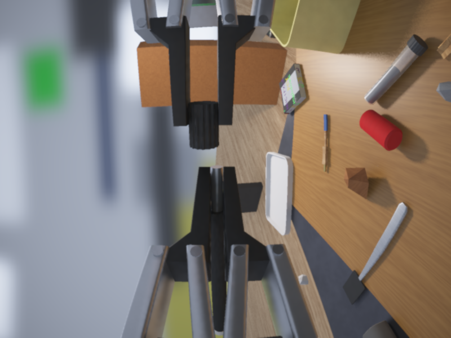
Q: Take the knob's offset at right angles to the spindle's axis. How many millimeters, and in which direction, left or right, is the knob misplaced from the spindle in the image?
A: 6.1 mm, left
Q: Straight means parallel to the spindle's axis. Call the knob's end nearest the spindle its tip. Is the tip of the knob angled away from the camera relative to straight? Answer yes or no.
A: yes
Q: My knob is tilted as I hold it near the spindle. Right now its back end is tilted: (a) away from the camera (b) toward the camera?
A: b
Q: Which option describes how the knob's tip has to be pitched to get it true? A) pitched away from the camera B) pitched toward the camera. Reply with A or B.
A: B
